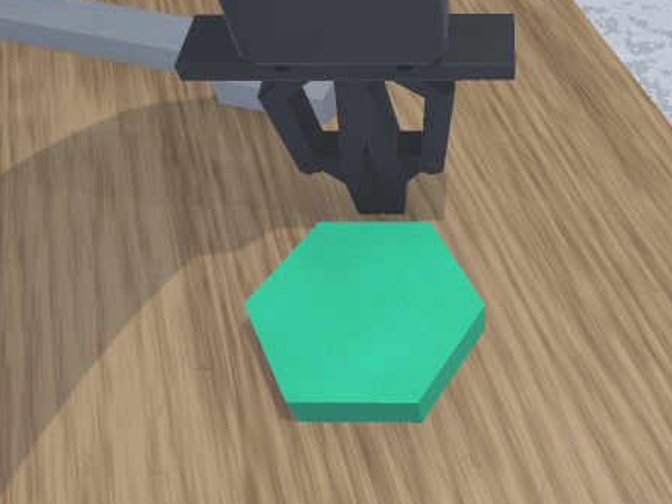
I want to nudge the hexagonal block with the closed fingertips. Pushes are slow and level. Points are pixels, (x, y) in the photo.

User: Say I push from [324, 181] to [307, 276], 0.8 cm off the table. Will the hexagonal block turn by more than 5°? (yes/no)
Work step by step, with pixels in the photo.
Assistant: In the photo, it goes mostly down.
The center of mass is at [367, 316].
The push's line passes left of the center of mass.
Pushing down, left of the center of mass, turns it counterclockwise.
Answer: yes
